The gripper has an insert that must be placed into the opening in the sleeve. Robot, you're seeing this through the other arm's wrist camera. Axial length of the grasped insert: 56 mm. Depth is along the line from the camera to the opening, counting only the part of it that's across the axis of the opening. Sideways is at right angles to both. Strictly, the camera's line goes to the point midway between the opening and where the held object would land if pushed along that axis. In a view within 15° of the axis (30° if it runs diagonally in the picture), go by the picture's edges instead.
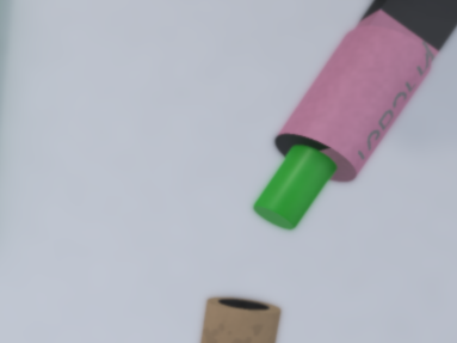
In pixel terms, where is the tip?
[272, 218]
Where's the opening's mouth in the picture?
[243, 304]
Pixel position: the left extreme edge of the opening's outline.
[218, 300]
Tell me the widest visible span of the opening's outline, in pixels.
51 px
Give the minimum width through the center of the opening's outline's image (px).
9 px
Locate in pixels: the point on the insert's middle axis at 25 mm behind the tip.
[405, 25]
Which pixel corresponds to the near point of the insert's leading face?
[277, 213]
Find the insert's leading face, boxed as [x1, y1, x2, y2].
[251, 205, 295, 231]
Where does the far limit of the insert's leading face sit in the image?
[268, 223]
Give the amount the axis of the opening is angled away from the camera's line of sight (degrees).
79°
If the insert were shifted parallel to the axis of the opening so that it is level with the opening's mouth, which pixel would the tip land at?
[257, 311]
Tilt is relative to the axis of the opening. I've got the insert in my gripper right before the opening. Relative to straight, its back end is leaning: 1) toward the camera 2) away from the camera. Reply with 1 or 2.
2
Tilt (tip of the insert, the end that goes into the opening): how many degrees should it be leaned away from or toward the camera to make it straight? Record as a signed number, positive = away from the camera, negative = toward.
20°
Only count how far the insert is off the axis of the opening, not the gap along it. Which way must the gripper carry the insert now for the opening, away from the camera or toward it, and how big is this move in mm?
Away from the camera, 3 mm.
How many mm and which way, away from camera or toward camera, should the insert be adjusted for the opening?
3 mm away from the camera.
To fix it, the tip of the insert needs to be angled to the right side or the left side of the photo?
It needs to be angled to the right side.
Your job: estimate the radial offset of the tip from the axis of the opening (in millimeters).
4 mm
